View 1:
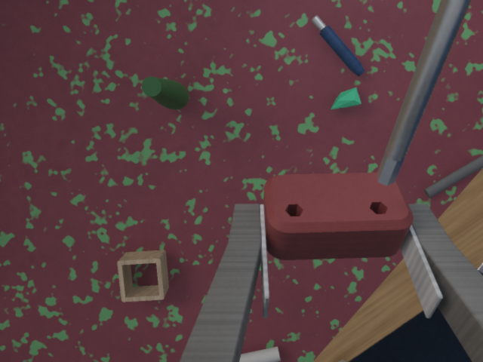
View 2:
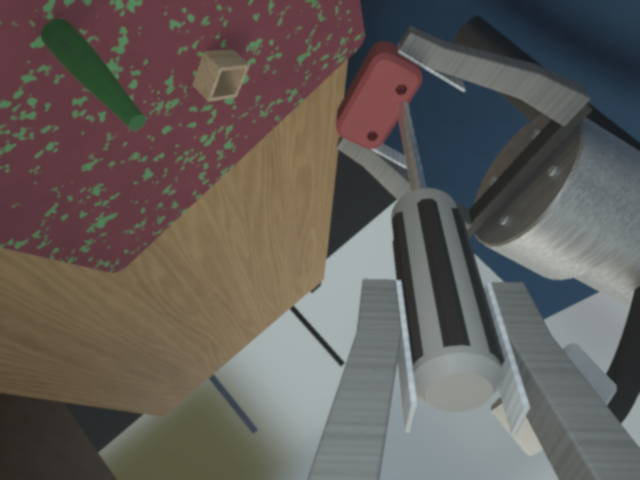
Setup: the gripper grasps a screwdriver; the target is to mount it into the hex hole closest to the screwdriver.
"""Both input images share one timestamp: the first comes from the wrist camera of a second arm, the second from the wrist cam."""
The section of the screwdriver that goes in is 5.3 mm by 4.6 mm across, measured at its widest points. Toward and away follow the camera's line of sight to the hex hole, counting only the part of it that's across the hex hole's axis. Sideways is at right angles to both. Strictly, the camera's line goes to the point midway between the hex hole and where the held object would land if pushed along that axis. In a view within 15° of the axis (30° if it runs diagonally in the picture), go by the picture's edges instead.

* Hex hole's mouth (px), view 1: (378, 207)
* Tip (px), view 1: (384, 179)
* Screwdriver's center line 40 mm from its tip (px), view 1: (435, 51)
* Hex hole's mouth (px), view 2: (401, 89)
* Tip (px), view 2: (402, 105)
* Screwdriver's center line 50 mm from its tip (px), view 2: (414, 166)
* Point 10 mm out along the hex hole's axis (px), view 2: (402, 99)
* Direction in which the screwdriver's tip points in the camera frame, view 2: [0.03, -0.64, 0.77]
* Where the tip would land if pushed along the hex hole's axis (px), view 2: (400, 93)
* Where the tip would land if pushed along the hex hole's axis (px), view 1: (373, 209)

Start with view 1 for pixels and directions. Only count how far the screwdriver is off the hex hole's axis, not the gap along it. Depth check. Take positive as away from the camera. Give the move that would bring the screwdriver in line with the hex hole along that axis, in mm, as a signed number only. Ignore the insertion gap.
+1.2

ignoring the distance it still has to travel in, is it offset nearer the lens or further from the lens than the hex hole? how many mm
nearer the lens, 1.2 mm

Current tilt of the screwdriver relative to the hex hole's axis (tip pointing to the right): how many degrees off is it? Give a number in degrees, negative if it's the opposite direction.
-1

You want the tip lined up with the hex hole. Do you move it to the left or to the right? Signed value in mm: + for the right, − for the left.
1.2

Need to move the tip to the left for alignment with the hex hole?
No
